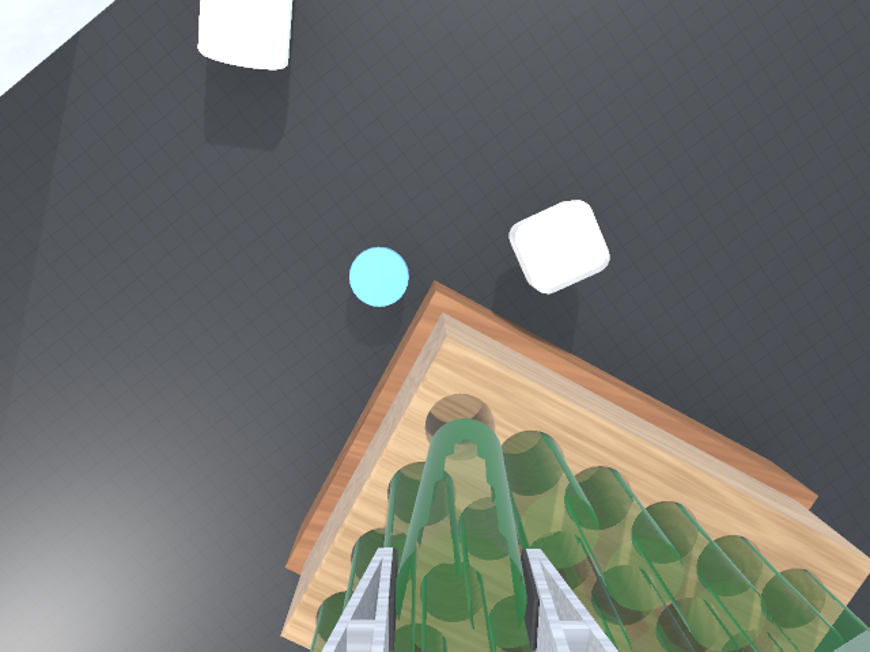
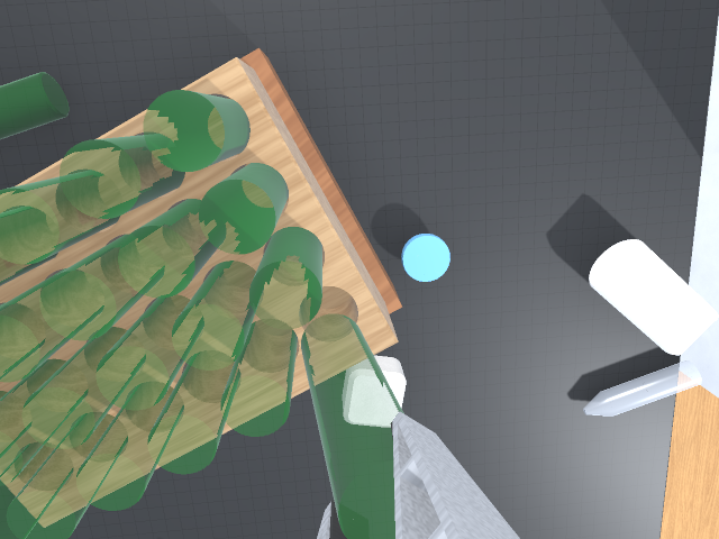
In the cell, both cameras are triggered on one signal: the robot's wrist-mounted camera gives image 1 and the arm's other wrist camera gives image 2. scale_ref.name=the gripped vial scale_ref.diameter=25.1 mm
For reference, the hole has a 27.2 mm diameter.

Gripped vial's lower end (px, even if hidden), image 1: [465, 454]
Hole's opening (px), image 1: [460, 427]
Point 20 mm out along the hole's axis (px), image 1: [463, 446]
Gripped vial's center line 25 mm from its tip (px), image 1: [464, 476]
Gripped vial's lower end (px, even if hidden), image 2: [331, 342]
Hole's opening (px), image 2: [328, 314]
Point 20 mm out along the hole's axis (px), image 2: [329, 331]
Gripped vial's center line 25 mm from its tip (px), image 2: [341, 368]
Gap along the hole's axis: 30.4 mm
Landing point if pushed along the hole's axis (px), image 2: [330, 315]
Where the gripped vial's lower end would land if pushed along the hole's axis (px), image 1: [460, 424]

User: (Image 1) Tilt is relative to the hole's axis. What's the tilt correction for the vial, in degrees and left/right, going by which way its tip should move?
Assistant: 3° left

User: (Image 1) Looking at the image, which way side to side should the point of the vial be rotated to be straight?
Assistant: Left

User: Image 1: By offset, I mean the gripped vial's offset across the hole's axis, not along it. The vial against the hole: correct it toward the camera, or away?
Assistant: away

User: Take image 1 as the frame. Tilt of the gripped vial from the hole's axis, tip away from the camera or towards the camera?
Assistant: Away

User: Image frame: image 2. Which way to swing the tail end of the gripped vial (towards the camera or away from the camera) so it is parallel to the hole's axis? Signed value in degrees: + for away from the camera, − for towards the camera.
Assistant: 0

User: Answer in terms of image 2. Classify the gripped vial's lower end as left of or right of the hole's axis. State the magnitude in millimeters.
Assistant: 0.9 mm right

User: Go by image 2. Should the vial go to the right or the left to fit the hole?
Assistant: It should go to the left.

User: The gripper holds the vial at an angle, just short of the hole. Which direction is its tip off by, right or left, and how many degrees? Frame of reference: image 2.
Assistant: Left, 7 degrees

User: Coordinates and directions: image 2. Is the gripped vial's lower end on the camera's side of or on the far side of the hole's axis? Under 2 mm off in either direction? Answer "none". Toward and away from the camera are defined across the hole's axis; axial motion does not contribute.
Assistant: none
